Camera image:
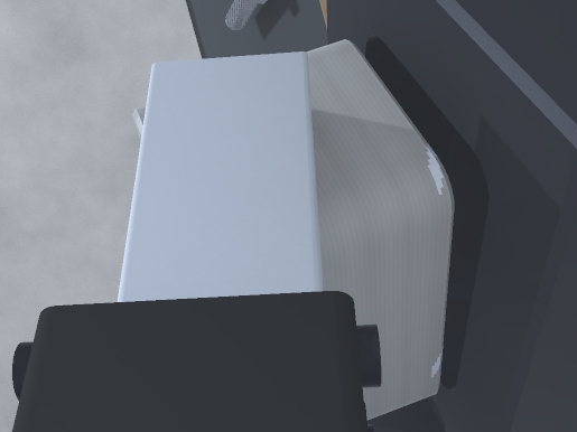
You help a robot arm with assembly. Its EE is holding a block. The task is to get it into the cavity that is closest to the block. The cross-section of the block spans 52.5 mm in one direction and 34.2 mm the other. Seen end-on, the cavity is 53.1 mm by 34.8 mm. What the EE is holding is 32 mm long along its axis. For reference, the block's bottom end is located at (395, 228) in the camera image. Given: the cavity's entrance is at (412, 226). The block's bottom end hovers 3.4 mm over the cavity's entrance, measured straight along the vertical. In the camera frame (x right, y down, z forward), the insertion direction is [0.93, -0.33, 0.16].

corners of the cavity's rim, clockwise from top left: (365, 20), (494, 175), (452, 403), (362, 256)
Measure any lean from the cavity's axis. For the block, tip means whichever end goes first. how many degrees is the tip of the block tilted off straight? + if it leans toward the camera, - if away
+2.9°
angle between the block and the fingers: 70.8 degrees
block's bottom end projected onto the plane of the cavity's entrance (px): (415, 221)
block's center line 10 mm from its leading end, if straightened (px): (335, 250)
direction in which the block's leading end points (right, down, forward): [0.94, -0.33, 0.11]
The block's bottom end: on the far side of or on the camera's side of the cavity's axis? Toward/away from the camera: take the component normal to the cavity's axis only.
camera's side
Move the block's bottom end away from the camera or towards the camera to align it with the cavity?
away
